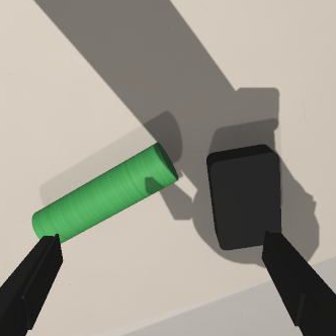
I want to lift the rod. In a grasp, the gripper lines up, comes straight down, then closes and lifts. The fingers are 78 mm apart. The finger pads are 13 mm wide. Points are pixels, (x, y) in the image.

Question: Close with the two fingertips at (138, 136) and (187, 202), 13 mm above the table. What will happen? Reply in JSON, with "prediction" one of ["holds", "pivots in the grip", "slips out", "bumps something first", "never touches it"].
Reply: {"prediction": "holds"}
